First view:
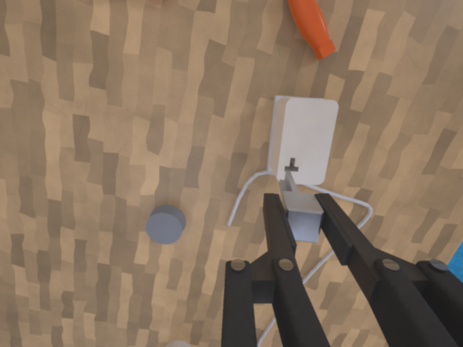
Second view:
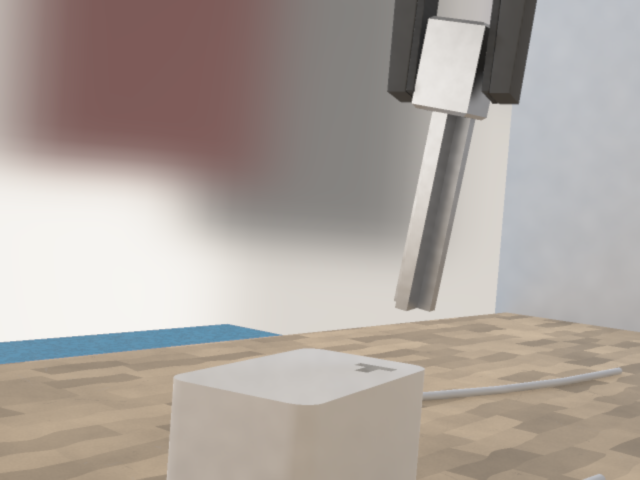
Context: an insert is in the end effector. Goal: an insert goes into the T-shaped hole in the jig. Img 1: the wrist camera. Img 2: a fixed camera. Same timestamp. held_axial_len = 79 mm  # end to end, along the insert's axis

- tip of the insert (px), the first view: (287, 177)
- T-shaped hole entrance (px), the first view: (292, 164)
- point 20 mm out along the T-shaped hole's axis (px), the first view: (298, 172)
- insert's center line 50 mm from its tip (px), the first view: (294, 202)
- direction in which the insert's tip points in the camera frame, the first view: [0.15, -0.25, 0.96]
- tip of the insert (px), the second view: (408, 307)
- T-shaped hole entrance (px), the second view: (369, 368)
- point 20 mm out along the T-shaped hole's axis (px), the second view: (375, 298)
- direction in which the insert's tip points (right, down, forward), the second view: [-0.18, 0.97, 0.16]
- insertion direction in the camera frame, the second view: [-0.08, 1.00, 0.04]
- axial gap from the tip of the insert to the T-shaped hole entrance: 18 mm
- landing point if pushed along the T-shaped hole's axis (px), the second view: (403, 370)
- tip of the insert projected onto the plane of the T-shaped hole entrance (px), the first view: (281, 170)
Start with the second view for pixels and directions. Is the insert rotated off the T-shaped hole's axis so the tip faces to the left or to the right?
left
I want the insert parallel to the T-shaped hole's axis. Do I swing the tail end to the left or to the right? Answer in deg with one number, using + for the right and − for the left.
-7
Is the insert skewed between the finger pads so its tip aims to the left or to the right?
left
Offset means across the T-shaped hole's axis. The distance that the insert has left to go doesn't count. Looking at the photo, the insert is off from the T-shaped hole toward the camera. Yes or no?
No
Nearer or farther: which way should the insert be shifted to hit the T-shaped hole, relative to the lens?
Nearer
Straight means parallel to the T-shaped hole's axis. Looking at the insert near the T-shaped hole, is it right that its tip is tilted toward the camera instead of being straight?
No
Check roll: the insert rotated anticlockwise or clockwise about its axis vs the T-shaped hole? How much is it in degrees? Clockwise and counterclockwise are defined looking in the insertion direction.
0°
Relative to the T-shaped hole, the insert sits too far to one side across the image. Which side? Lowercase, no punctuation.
right
